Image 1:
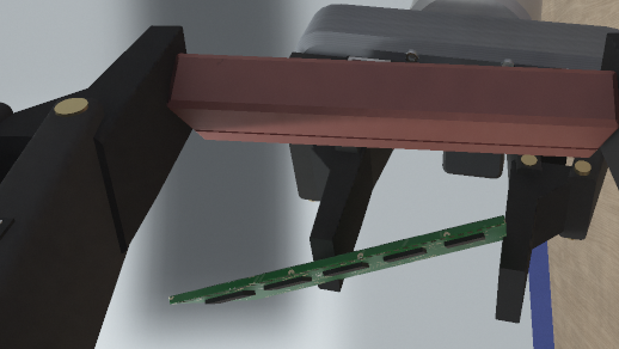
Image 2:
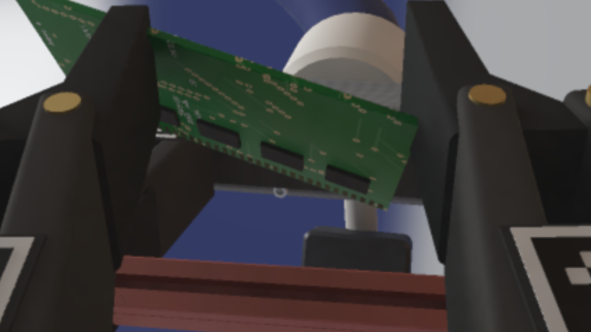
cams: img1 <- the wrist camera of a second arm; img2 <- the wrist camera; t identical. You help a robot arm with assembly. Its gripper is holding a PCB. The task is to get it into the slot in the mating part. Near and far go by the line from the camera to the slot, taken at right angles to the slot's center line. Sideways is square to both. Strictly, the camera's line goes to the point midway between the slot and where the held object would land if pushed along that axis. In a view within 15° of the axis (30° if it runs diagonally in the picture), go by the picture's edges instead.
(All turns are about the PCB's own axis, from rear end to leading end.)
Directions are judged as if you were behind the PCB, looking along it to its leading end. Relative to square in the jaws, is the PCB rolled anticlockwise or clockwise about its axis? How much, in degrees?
21.5° clockwise
